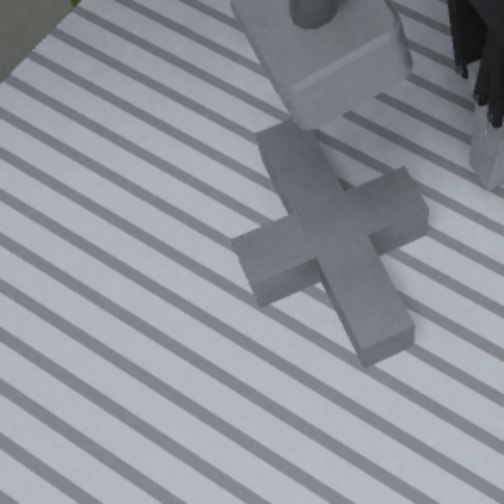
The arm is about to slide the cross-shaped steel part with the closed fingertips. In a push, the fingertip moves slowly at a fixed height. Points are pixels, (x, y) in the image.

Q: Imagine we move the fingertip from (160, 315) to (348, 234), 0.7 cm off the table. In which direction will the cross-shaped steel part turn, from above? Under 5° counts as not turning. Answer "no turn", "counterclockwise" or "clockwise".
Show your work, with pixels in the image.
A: In the image, it goes mostly right.
The center of mass is at (332, 237). Projected to the push's height, it's at (333, 242).
The push's line passes through the center of mass.
Pushing right, through the center of mass, slides it with almost no turn.
Answer: no turn
